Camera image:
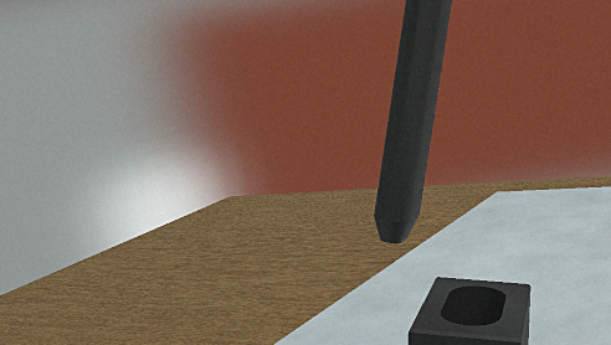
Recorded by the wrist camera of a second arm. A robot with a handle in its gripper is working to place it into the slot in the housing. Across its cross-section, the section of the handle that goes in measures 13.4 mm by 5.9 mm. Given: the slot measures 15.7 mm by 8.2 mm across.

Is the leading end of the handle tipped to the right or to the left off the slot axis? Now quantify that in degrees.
left, 7°
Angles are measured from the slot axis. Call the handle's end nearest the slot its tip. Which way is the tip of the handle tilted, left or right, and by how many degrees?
Left, 7 degrees
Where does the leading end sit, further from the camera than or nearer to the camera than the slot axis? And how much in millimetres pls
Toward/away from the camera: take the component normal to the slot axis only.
further, 21.8 mm
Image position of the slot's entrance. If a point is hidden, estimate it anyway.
[474, 304]
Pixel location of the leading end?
[393, 238]
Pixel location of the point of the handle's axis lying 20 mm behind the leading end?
[411, 118]
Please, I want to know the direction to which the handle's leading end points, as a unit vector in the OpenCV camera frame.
[-0.15, 0.99, 0.08]
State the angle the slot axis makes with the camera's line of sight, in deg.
70°
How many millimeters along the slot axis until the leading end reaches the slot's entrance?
2.9 mm
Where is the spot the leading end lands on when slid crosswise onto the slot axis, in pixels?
[474, 284]
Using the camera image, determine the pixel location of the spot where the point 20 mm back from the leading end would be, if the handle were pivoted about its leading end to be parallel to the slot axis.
[395, 117]
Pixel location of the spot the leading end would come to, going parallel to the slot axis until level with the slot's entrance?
[393, 255]
